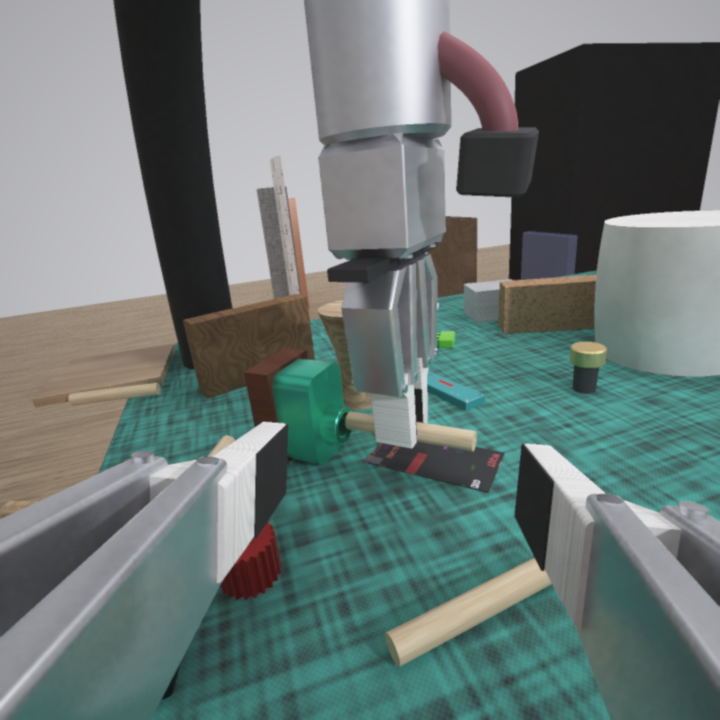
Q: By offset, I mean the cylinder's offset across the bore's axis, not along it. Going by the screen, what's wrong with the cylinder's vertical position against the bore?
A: It's high
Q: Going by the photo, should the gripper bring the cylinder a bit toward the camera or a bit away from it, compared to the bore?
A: A bit toward the camera, 5 mm.
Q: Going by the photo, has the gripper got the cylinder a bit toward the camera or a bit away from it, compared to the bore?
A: A bit away from the camera, 5 mm.
